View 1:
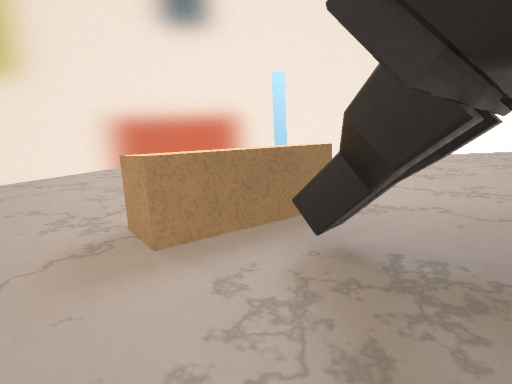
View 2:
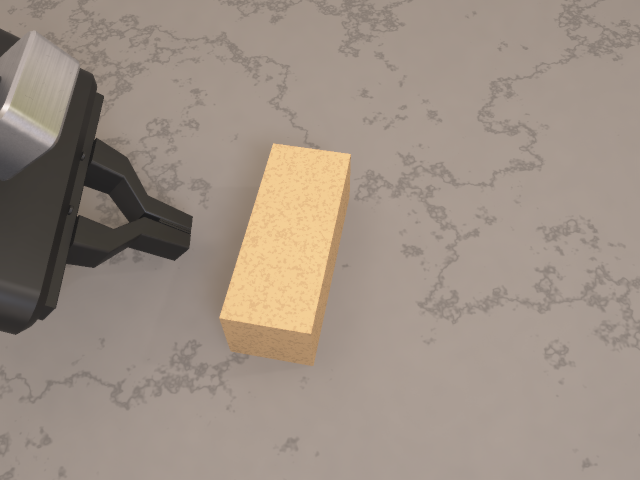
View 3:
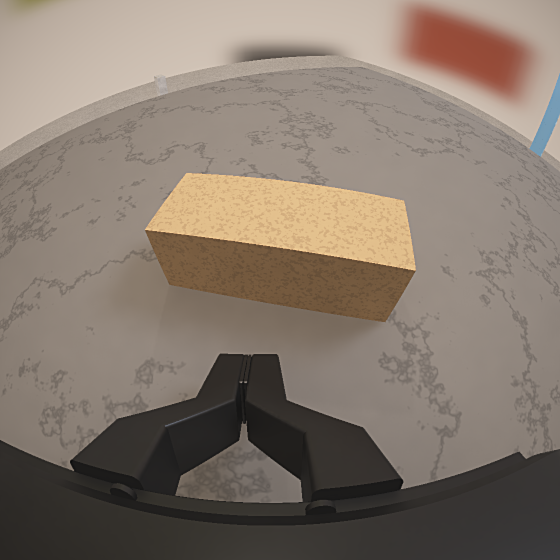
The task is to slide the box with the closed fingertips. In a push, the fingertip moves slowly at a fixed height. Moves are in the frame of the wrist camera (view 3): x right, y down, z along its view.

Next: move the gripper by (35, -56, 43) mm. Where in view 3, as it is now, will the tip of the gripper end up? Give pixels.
(324, 239)

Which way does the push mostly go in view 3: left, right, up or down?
up

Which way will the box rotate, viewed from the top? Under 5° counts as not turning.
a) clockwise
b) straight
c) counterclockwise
c

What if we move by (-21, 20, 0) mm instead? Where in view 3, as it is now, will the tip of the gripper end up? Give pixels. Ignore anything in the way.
(199, 416)

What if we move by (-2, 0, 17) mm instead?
(249, 361)

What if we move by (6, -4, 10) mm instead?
(265, 357)
